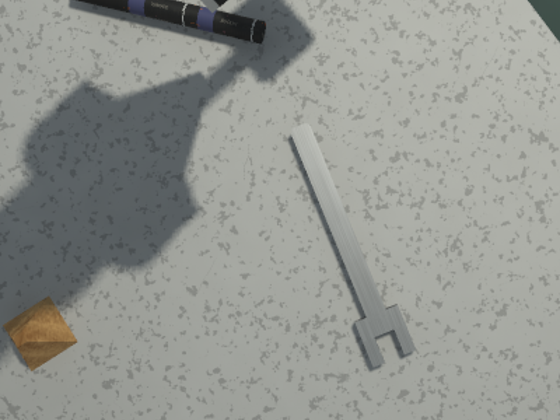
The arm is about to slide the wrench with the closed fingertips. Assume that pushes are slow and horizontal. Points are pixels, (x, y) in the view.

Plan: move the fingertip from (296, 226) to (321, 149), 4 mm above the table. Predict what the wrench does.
It slides, and turns clockwise by about 10° (seen from above).

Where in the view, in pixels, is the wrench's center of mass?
(351, 252)

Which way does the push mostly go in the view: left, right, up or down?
up
